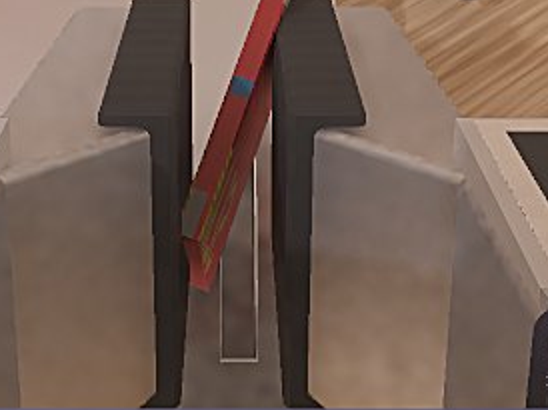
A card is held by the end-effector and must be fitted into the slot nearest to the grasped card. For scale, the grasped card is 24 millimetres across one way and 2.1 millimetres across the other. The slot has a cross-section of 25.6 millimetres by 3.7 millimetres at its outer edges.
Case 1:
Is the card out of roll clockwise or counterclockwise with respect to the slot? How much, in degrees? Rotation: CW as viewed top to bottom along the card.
clockwise, 20 degrees
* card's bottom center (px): [237, 179]
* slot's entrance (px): [238, 234]
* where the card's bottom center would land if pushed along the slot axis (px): [237, 190]
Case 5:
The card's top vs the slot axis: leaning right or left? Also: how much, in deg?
0 degrees
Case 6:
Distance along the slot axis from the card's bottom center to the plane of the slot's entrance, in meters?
Can't tell exactly when looking along the axis: roughly 0.0010 to 0.0130 m. A side view would settle it.
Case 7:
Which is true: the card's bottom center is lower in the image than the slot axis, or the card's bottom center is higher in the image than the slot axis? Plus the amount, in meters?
higher, 0.0049 m
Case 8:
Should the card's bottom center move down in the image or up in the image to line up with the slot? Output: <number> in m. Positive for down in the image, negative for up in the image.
0.0049
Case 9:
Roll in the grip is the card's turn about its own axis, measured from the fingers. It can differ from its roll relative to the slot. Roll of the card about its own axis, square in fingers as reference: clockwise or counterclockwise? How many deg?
clockwise, 20 degrees
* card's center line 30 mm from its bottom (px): [239, 98]
